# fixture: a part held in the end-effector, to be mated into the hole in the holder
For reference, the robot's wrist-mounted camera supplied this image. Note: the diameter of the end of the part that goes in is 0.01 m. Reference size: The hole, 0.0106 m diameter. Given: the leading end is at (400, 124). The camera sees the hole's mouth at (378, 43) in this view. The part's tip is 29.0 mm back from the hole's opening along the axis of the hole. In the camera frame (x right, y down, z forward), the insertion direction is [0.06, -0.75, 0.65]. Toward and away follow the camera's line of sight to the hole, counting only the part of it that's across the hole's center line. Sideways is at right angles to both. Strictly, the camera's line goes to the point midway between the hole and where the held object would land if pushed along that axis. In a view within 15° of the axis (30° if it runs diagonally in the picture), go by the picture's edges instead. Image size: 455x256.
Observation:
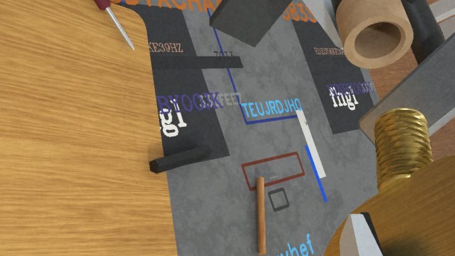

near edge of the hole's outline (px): (372, 26)
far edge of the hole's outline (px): (383, 58)
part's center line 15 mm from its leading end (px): (405, 182)
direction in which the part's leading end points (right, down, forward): [0.21, -0.75, 0.62]
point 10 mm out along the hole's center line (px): (387, 69)
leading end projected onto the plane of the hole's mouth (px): (372, 37)

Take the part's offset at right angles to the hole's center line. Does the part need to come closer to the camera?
No.

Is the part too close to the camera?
Yes.

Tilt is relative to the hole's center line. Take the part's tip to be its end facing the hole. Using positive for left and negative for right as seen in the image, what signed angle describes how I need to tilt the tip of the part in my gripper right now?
8°
